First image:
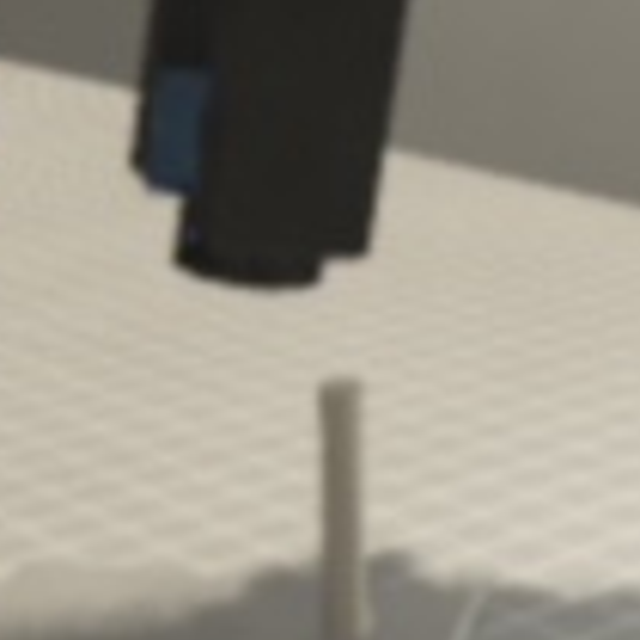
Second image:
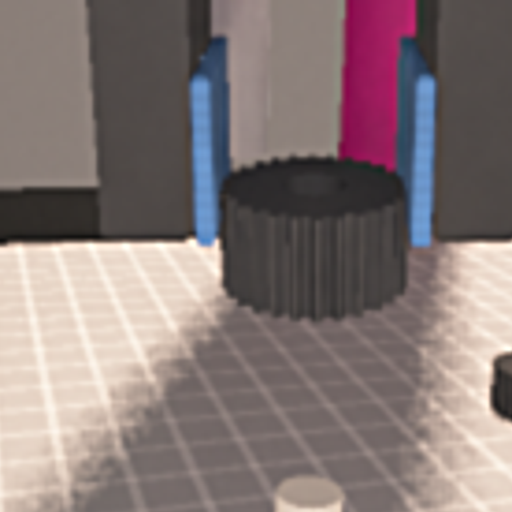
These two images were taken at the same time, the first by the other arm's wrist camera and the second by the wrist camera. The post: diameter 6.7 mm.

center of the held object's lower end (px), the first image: (247, 270)
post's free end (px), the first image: (341, 385)
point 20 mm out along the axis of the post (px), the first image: (340, 247)
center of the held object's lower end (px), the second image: (314, 278)
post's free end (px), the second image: (309, 492)
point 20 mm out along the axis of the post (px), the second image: (319, 300)
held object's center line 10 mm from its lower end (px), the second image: (314, 194)
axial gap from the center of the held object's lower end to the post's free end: 18.2 mm
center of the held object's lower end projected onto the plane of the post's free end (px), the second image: (306, 433)
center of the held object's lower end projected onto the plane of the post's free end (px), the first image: (249, 399)

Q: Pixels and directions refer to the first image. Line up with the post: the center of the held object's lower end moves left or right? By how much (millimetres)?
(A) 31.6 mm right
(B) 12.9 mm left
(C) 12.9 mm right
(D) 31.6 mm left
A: C

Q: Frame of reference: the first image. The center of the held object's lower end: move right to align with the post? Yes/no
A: yes

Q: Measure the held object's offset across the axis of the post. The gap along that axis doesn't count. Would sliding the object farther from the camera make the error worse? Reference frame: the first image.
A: No

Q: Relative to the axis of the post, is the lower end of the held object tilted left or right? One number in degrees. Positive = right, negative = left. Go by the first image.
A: -9.1

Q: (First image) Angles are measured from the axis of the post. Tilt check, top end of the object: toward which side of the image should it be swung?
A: Left

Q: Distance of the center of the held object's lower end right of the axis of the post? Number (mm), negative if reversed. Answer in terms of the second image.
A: -0.6

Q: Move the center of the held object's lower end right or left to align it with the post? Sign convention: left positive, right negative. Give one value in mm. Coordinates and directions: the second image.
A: -0.6

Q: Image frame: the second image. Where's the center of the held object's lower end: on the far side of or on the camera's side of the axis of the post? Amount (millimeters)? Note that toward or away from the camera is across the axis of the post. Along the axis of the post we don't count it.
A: far side, 13.6 mm

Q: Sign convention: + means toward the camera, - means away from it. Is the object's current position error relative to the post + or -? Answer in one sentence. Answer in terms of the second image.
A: The error is -.
